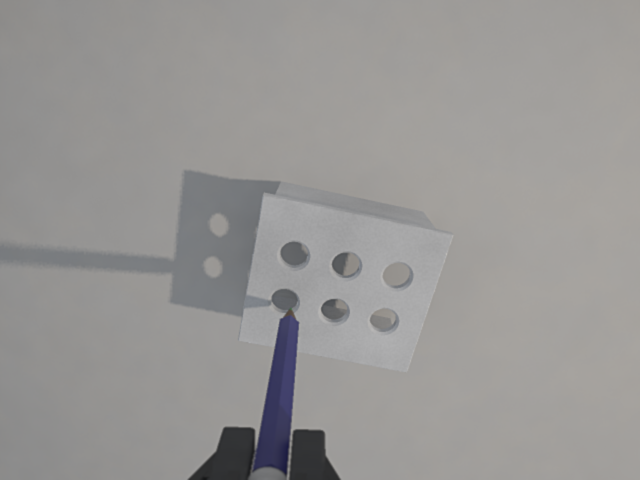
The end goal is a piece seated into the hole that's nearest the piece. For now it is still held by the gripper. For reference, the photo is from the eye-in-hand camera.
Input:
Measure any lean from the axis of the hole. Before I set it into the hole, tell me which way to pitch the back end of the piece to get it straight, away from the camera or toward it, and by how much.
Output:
Away from the camera by 6°
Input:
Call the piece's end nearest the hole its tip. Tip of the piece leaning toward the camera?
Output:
No
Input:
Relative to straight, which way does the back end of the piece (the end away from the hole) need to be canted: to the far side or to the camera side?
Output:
Far side
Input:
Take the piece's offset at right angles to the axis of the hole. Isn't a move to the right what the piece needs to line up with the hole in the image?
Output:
No
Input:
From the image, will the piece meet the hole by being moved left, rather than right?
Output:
Yes
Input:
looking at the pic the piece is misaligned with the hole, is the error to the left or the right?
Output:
to the right
